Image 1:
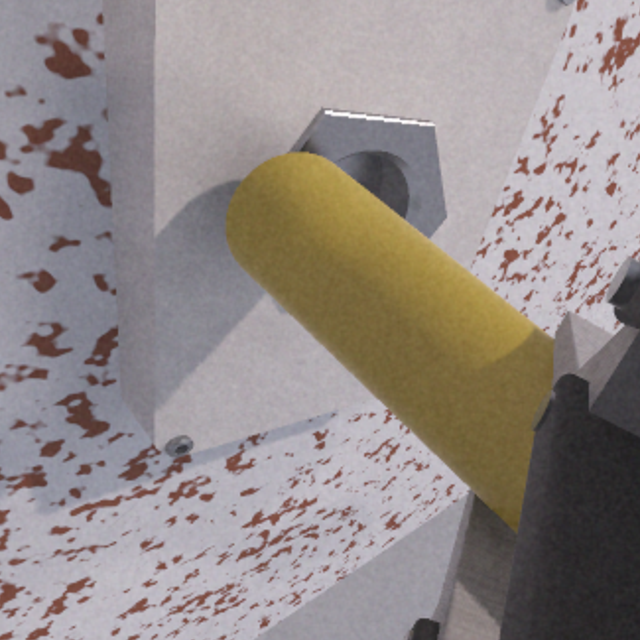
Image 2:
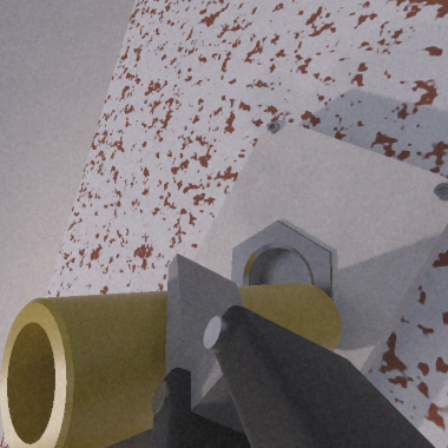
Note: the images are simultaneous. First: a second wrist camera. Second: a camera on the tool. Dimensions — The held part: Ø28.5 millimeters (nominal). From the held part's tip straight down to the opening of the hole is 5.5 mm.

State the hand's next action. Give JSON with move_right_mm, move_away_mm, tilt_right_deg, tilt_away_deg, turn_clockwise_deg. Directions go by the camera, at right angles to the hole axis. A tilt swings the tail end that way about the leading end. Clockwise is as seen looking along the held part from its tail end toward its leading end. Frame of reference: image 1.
{"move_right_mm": 10.5, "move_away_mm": 17.9, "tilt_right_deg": -5, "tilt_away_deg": 3, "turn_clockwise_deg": 0}
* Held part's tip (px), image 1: (295, 222)
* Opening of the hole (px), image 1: (360, 220)
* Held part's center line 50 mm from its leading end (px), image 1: (456, 363)
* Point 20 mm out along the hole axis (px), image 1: (411, 272)
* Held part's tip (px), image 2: (305, 319)
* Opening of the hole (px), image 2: (276, 281)
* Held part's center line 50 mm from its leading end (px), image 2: (231, 335)
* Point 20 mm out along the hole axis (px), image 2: (254, 278)
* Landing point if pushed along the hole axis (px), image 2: (310, 319)
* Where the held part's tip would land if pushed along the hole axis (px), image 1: (280, 206)
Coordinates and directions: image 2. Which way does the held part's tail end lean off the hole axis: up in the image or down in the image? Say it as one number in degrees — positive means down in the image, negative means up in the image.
+4.3
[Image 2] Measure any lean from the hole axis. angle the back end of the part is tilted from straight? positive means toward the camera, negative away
-3.6°
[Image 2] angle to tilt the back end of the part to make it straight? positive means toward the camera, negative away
+3.6°
